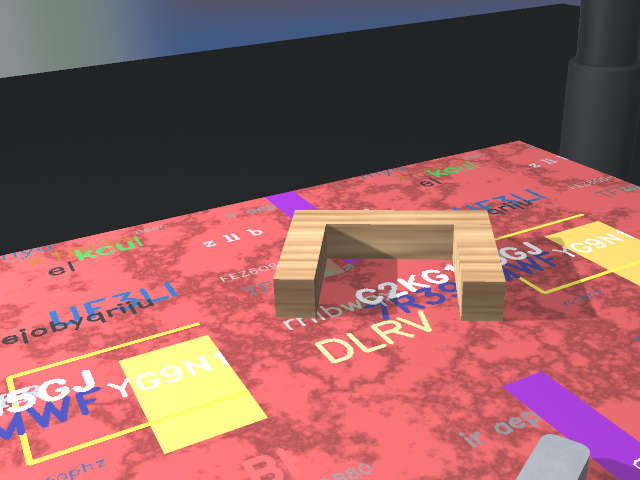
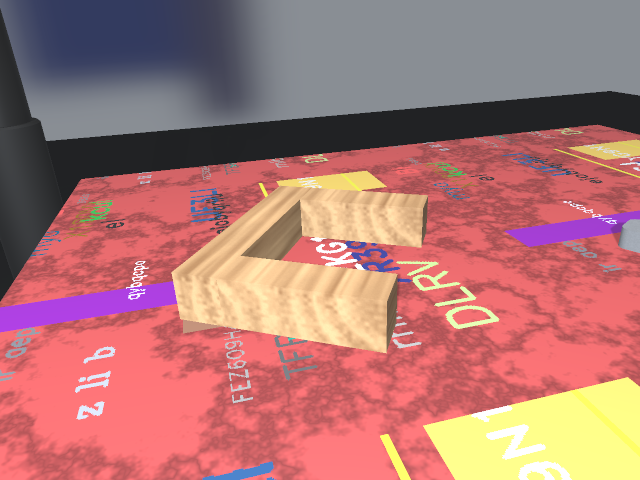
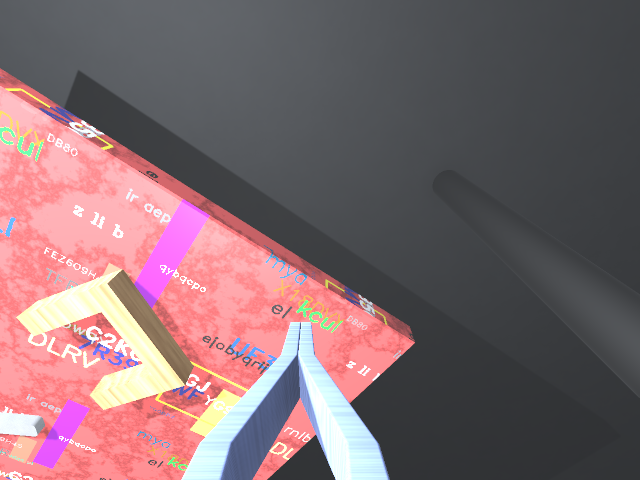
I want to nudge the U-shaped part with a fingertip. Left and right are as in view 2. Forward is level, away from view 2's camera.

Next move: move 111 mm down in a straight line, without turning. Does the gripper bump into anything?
No.
